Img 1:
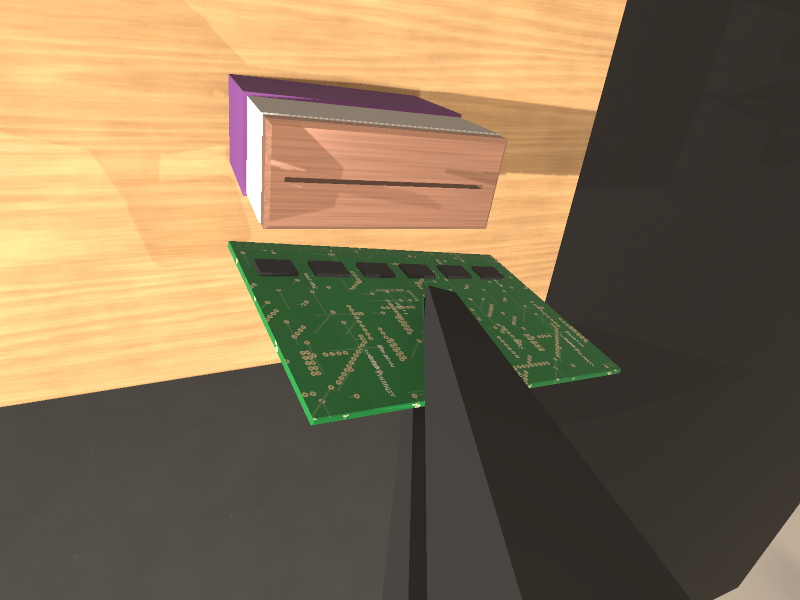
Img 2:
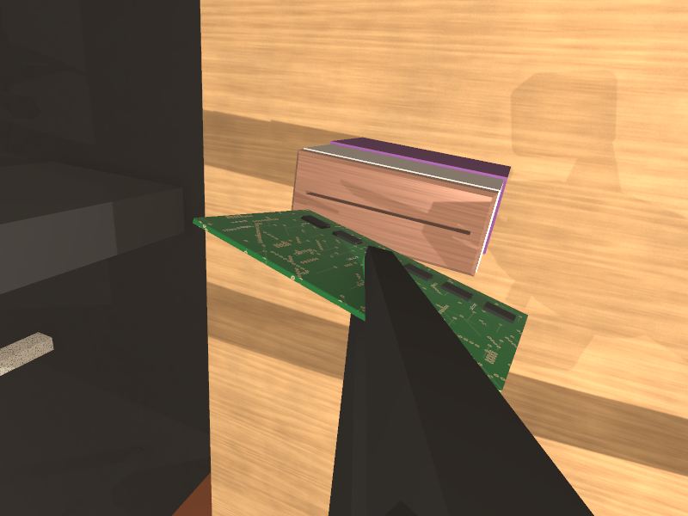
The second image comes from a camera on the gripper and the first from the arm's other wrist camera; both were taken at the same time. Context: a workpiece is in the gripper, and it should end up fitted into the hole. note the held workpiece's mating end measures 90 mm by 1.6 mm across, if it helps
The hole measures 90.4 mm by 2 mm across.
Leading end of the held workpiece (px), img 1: (381, 251)
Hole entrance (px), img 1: (392, 183)
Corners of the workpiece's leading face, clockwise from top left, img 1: (237, 240), (485, 254), (483, 258), (236, 246)
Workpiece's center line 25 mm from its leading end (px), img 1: (422, 299)
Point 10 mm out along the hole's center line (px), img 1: (401, 191)
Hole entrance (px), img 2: (382, 211)
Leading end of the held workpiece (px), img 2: (405, 258)
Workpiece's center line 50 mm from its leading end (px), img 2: (340, 285)
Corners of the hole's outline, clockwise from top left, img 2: (308, 191), (466, 230), (465, 234), (308, 194)
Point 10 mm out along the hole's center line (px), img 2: (376, 215)
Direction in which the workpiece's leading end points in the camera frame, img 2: [0.47, -0.14, 0.87]
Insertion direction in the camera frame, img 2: [0.38, -0.29, 0.88]
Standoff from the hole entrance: 63.8 mm
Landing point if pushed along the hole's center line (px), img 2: (437, 220)
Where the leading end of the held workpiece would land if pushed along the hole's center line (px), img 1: (325, 186)
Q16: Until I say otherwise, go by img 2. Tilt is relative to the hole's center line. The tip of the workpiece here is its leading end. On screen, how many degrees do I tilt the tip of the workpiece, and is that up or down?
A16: 8°, up
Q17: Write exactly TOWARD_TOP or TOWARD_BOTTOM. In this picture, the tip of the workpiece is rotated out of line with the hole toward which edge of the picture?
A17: TOWARD_BOTTOM
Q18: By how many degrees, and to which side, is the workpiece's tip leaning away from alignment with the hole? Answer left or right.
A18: 6 degrees, right
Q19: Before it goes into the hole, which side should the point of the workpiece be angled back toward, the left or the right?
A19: It should be angled back toward the left.
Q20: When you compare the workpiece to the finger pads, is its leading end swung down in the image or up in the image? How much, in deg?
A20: Down, 6°
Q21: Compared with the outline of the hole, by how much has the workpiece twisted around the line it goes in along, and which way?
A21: Clockwise, 8°.
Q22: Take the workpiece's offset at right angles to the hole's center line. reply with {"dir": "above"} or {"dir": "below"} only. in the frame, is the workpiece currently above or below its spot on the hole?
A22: {"dir": "below"}
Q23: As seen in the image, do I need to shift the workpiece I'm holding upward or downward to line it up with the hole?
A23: upward
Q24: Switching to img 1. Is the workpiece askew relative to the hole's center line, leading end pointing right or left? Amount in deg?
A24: Left, 6°
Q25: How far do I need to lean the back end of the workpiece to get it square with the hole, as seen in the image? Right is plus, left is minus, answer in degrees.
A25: -6°
